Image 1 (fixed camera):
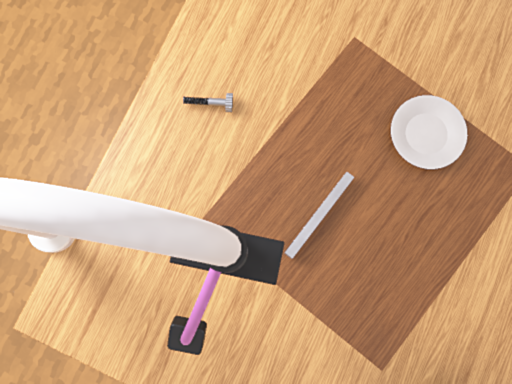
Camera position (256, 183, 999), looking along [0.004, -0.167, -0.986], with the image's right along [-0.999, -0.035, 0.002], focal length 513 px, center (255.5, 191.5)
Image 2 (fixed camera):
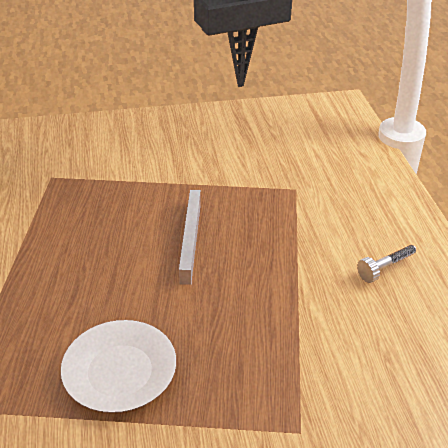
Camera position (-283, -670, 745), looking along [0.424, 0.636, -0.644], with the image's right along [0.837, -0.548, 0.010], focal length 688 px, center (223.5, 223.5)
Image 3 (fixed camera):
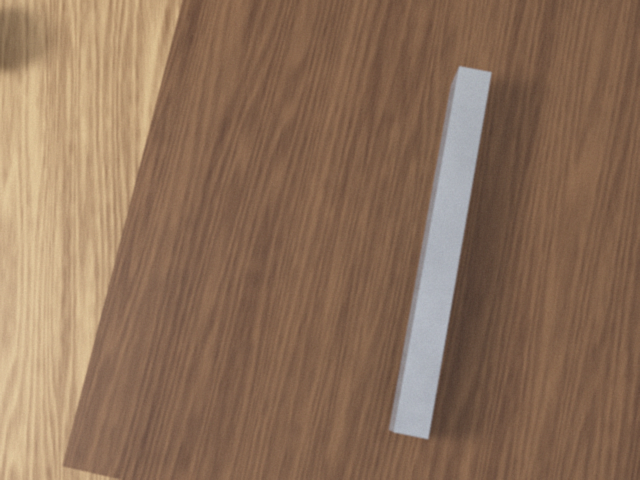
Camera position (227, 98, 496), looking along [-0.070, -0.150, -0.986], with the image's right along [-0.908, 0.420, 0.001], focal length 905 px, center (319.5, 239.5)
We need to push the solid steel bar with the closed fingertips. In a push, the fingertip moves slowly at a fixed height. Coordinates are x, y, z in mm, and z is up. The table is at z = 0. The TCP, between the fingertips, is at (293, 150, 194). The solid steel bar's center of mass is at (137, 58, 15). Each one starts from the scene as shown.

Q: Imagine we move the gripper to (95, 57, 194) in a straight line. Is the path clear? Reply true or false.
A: true

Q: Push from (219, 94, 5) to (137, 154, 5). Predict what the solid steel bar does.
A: It slides, and turns counterclockwise by about 35° (seen from above).

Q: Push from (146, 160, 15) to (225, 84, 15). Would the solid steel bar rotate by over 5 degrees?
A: Yes.

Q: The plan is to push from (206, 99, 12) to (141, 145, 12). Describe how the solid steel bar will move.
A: It slides, and turns counterclockwise by about 30° (seen from above).

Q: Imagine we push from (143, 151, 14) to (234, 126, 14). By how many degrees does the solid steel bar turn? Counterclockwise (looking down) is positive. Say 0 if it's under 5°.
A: -9

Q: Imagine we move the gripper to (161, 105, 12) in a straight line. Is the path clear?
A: No.
